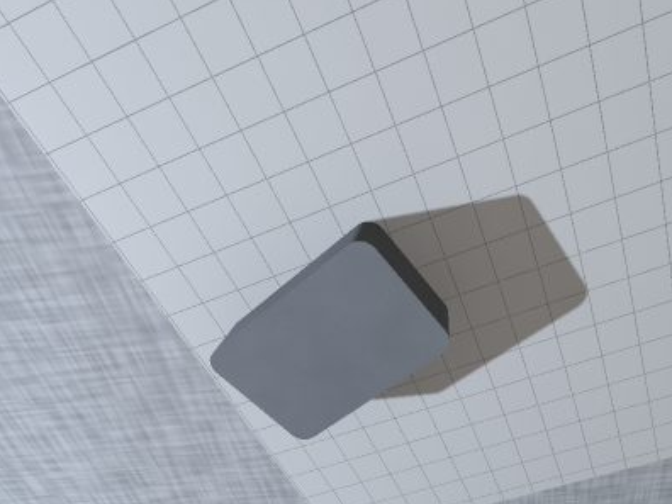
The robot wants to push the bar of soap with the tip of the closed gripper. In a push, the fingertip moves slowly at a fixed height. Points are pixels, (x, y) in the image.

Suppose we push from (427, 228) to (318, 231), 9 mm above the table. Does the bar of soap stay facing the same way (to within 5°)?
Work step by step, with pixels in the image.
In the image, it goes mostly left.
The center of mass is at (334, 337). Projected to the push's height, it's at (336, 332).
The push's line passes above the center of mass.
Pushing left, above the center of mass, turns it counterclockwise.
Answer: No.
